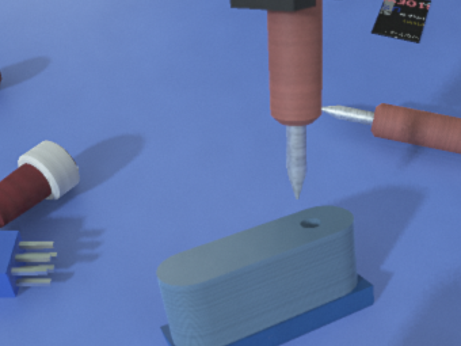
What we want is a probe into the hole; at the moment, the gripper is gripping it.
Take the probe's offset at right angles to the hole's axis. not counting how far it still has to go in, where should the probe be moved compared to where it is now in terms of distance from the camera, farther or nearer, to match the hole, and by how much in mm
farther, 1.8 mm
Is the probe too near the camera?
Yes
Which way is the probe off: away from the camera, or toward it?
toward
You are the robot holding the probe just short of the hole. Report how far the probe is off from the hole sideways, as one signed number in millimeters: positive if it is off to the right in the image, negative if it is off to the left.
-3.1 mm
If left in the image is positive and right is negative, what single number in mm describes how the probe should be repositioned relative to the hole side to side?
-3.1 mm
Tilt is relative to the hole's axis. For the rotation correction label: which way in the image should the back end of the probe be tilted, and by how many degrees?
Left, 5°
